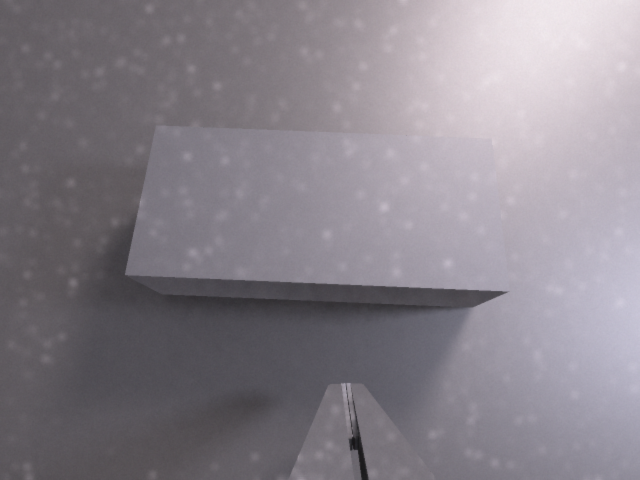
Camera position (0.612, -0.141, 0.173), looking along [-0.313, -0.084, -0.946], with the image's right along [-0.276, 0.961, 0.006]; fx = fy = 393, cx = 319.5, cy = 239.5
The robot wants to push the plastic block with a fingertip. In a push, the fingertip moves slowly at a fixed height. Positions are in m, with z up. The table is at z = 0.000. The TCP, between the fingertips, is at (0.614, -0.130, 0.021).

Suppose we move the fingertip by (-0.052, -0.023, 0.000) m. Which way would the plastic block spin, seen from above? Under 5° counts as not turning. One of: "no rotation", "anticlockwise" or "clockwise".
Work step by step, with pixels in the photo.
The push goes from (345, 388) to (324, 240).
In the photo, it goes mostly up.
The center of mass is at (319, 219).
The push's line passes through the center of mass.
Pushing up, through the center of mass, slides it with almost no turn.
Answer: no rotation
